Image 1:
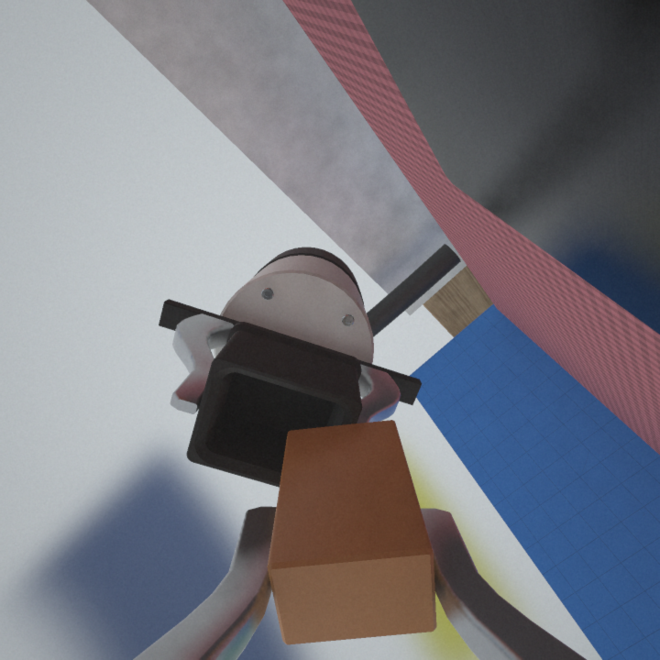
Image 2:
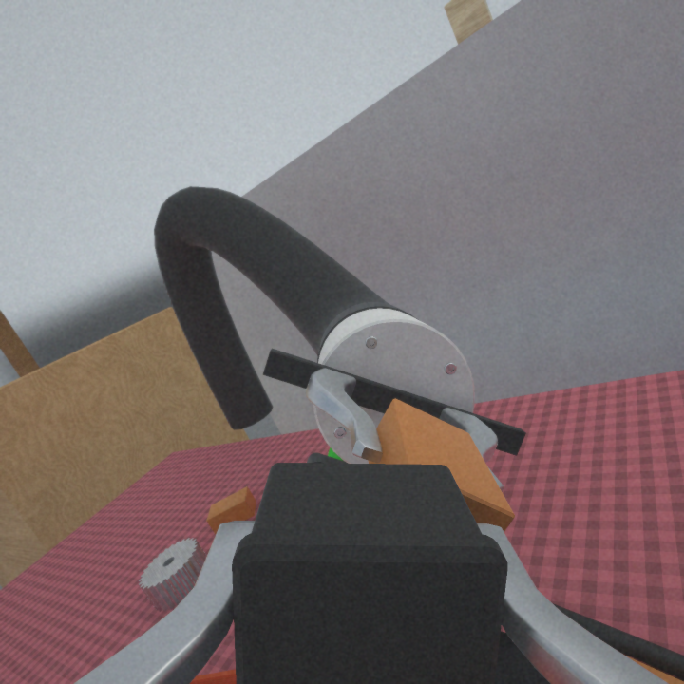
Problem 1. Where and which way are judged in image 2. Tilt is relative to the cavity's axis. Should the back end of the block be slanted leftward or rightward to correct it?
It should be slanted leftward.
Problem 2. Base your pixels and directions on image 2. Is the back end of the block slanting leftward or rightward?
It slants rightward.
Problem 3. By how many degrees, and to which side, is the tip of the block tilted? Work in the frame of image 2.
2° to the left
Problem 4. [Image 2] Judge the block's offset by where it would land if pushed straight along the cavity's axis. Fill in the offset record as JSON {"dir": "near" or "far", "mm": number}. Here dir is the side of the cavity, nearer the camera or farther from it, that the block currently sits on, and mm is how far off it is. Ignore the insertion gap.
{"dir": "far", "mm": 4.9}
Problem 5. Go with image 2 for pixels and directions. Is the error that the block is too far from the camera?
Yes
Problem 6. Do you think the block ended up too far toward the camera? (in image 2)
No
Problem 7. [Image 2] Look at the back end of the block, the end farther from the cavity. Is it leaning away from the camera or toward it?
Toward it
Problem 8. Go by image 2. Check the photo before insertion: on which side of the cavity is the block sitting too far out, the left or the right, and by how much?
The right, 18.1 mm
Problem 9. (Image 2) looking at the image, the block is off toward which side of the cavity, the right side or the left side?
the right side
